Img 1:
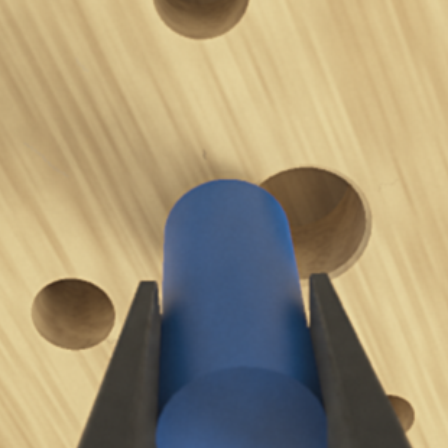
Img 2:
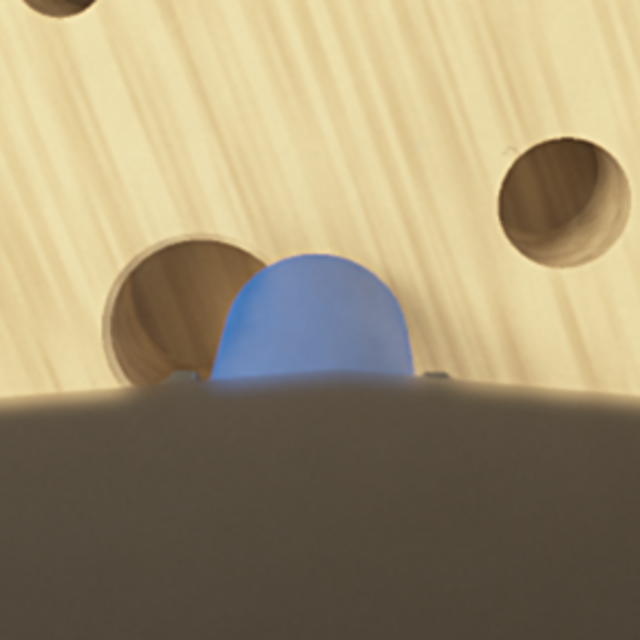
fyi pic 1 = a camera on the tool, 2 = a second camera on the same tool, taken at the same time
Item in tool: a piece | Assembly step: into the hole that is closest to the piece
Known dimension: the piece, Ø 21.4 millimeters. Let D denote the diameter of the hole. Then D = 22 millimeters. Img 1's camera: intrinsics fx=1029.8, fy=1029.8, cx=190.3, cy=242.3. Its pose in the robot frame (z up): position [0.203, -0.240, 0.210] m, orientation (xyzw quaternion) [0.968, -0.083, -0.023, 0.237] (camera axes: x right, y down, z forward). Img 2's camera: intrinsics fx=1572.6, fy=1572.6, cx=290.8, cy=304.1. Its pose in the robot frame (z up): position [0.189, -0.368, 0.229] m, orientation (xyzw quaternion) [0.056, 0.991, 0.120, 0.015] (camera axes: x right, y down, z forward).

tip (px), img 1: (226, 236)
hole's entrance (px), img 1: (303, 227)
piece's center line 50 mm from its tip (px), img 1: (240, 414)
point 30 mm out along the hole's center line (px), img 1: (321, 318)
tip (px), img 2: (315, 343)
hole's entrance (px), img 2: (202, 332)
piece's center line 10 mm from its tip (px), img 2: (314, 367)
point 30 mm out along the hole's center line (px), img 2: (180, 410)
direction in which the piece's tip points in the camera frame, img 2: [0.03, -0.24, 0.97]
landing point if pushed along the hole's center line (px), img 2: (315, 337)
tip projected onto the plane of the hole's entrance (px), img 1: (226, 228)

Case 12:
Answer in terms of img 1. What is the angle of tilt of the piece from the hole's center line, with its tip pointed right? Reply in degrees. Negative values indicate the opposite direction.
-1

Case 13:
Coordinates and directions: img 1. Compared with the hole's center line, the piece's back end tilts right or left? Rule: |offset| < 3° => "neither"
neither

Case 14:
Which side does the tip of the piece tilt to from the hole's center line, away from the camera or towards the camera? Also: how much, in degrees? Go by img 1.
0°

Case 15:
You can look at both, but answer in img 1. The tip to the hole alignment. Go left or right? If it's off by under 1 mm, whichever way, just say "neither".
right

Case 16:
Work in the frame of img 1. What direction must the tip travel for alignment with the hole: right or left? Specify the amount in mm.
right, 13.3 mm
